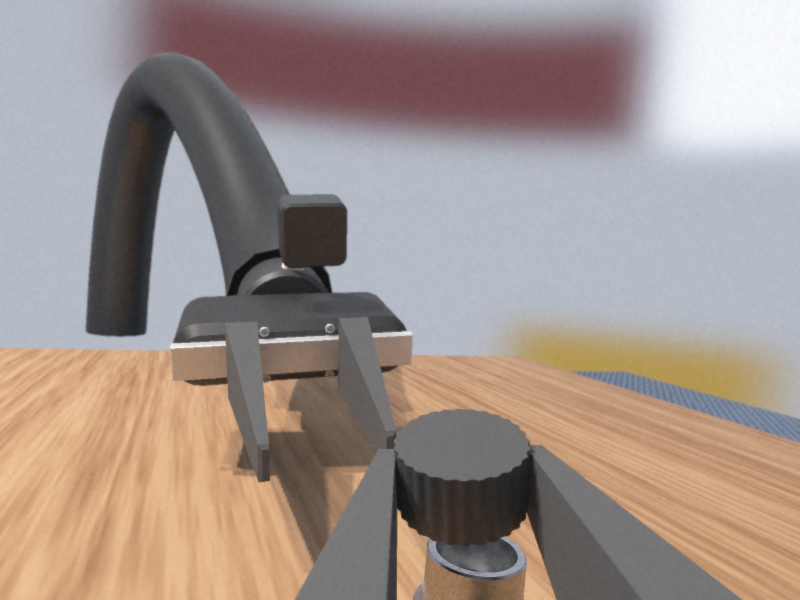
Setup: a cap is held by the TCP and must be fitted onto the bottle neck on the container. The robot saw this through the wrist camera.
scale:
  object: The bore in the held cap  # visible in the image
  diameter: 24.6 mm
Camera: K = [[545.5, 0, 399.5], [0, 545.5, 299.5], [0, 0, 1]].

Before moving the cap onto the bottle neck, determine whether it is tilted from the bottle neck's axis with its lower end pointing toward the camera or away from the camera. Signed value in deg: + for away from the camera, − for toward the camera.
14
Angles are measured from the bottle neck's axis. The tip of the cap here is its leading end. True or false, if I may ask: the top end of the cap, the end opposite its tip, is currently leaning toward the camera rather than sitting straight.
True
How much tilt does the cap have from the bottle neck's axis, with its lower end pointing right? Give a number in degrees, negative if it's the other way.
5
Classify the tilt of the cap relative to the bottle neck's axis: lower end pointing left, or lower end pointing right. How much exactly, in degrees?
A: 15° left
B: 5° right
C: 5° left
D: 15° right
B
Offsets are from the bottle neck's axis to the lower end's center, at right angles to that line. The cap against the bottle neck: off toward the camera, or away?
toward the camera
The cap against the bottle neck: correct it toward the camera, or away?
away
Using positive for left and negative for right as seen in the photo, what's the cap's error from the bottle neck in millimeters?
+4.3 mm
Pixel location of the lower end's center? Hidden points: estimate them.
(462, 499)
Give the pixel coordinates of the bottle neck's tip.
(476, 549)
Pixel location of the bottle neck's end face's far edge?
(477, 528)
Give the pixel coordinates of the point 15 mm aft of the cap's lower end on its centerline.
(461, 441)
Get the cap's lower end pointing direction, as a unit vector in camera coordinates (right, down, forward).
[0.05, 0.96, 0.28]
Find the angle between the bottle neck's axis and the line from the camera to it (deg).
63°
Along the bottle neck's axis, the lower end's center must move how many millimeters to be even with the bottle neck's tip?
14.5 mm
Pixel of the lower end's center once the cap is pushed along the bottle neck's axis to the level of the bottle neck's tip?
(456, 561)
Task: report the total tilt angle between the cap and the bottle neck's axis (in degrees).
15°
